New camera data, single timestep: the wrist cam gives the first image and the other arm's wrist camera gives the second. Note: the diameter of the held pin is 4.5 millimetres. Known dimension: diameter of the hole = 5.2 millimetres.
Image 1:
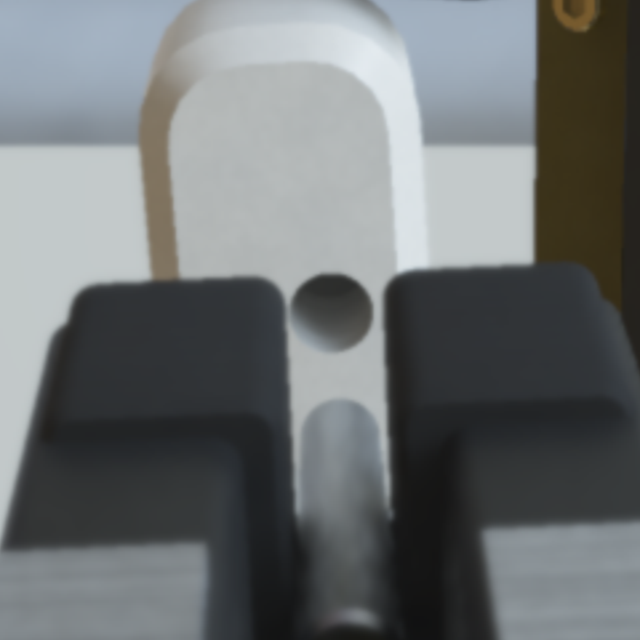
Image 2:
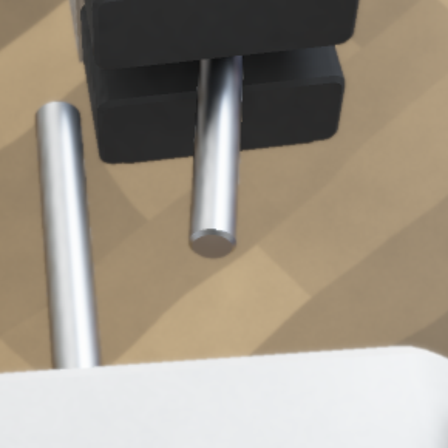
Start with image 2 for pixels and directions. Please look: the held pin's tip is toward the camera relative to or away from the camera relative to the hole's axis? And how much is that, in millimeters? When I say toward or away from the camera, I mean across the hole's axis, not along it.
0.5 mm toward

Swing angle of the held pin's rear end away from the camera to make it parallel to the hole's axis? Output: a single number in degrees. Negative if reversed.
-1

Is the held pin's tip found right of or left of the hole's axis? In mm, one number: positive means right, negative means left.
-2.4

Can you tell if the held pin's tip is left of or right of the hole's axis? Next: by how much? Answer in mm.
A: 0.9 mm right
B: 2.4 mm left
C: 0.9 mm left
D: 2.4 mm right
B

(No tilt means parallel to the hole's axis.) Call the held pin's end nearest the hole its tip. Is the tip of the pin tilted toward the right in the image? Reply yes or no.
no
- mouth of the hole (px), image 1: (331, 313)
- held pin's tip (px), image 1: (340, 436)
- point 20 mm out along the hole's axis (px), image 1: (335, 430)
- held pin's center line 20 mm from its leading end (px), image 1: (343, 523)
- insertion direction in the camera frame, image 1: [-0.03, -0.27, 0.96]
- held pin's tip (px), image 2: (212, 246)
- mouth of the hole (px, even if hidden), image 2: (260, 381)
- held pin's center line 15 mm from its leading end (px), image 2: (218, 122)
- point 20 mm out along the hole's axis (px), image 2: (231, 199)
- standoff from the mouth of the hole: 14.5 mm
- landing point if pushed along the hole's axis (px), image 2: (232, 382)
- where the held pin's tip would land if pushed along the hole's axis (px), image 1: (336, 351)
